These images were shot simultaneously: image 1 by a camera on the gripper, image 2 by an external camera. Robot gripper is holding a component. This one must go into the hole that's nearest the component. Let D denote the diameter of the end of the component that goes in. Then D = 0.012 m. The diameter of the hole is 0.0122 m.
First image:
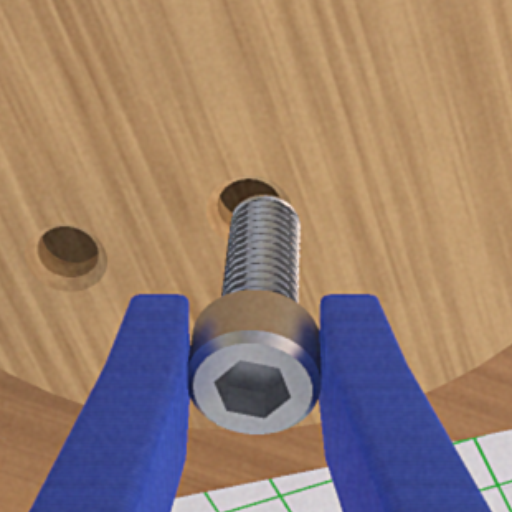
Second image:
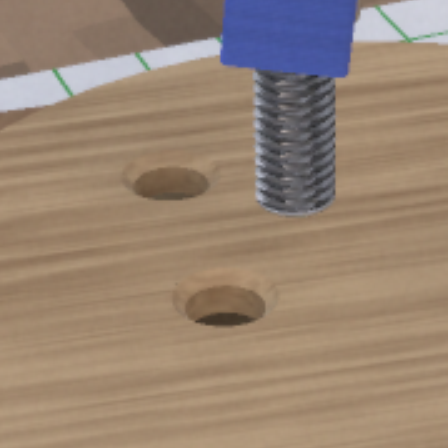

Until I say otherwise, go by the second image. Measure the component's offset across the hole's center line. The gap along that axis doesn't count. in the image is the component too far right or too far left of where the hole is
too far right
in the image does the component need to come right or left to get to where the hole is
left
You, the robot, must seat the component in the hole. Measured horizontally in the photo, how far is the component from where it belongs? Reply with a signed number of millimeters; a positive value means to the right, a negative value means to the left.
+10.7 mm
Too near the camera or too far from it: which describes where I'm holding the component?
Too near the camera.
